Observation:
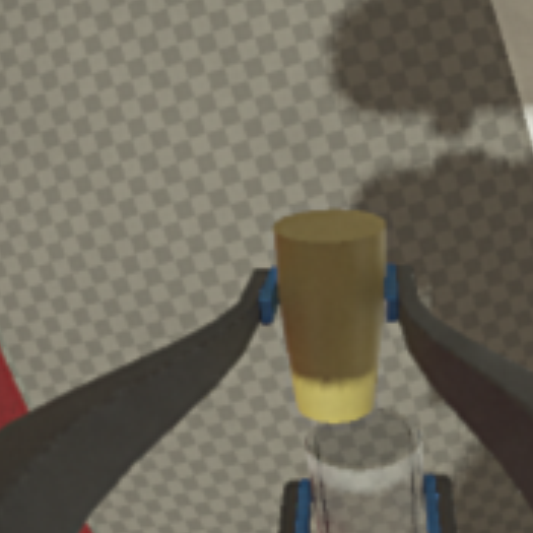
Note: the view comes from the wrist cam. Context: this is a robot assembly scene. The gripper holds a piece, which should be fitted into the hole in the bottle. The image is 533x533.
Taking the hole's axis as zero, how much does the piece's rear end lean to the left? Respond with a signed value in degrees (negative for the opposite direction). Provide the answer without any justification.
-3
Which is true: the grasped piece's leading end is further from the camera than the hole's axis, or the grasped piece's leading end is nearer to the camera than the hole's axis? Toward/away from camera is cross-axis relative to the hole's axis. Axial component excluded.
further
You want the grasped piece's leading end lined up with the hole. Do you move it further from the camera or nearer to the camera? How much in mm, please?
nearer, 1.7 mm
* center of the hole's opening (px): (363, 436)
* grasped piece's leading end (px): (335, 402)
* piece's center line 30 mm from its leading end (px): (330, 248)
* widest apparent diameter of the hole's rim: 97 px
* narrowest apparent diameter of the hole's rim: 53 px
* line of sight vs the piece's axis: 59°
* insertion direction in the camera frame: [0.06, 0.98, 0.21]
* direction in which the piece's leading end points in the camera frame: [0.01, 0.98, 0.20]
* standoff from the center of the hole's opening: 7.1 mm
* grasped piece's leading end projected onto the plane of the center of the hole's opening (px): (339, 433)
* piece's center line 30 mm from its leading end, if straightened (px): (321, 249)
